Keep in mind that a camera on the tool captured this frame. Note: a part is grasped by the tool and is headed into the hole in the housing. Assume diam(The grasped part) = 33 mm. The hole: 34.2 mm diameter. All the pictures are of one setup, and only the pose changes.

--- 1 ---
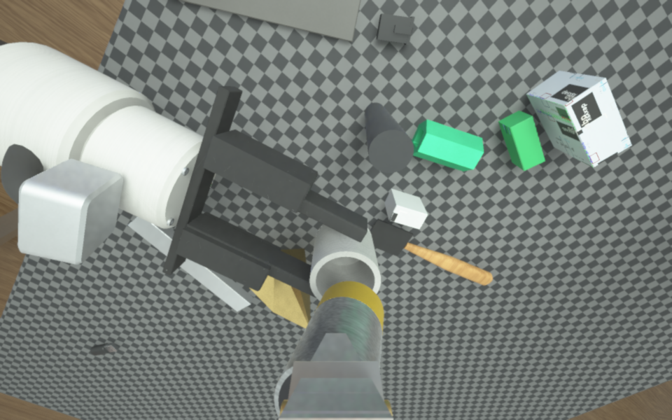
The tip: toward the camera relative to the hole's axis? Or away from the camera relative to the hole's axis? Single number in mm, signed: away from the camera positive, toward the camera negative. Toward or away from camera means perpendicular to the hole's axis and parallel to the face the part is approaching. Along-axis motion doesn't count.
+1.8
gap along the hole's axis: 21.7 mm

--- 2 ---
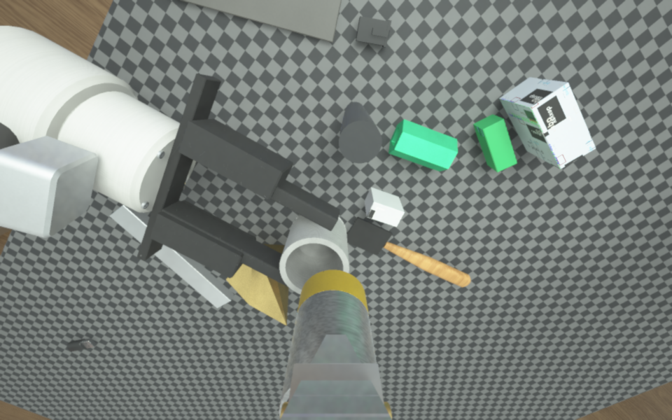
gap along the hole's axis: 26.0 mm

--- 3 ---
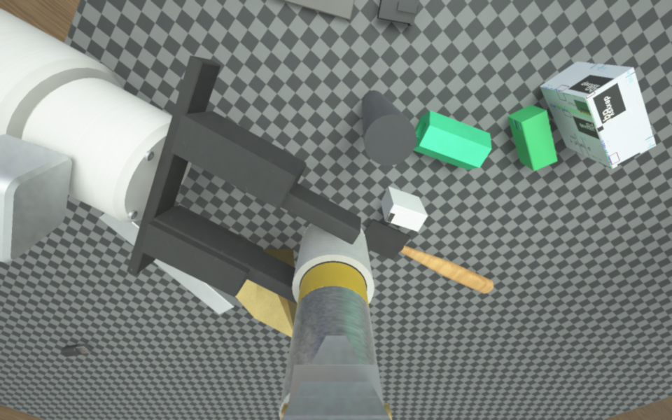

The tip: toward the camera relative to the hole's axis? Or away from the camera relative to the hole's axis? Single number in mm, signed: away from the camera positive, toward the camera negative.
0.0
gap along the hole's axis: 0.2 mm

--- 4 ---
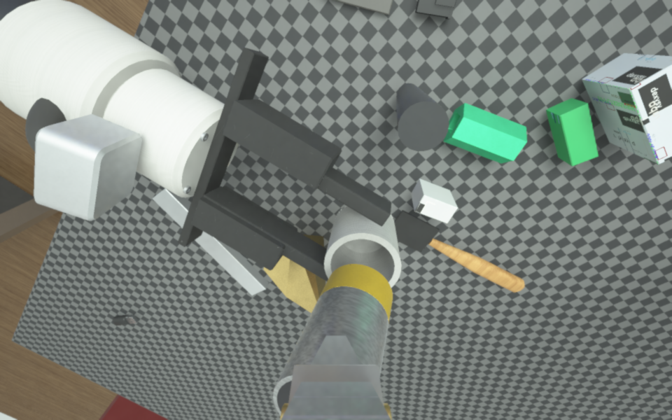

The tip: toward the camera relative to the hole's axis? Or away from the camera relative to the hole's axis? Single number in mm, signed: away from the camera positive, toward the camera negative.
+4.8
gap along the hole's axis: 14.3 mm

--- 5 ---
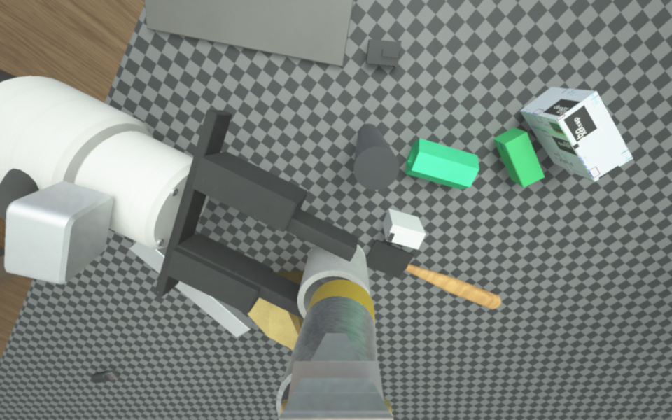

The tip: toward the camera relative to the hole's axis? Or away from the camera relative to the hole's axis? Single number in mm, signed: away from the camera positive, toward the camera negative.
-5.0
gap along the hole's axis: 11.6 mm

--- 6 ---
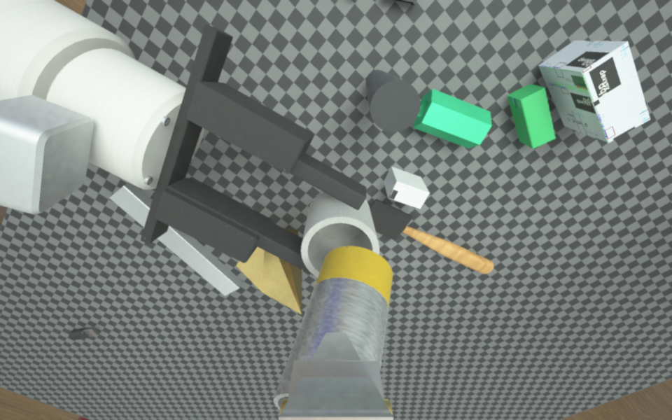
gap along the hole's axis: 16.5 mm

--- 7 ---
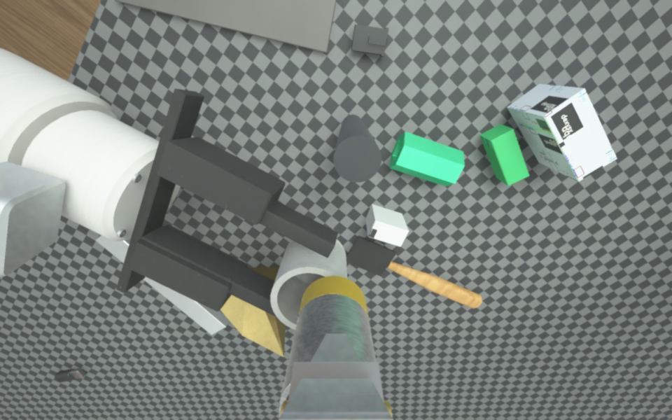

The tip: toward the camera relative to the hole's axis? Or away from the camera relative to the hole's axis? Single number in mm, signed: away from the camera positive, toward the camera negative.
-1.5
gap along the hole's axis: 3.7 mm

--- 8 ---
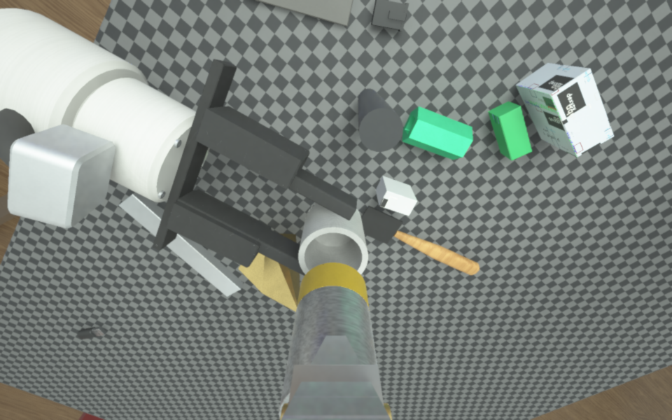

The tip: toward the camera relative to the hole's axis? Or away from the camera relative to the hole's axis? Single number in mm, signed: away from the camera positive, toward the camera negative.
0.0
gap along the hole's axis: 28.3 mm
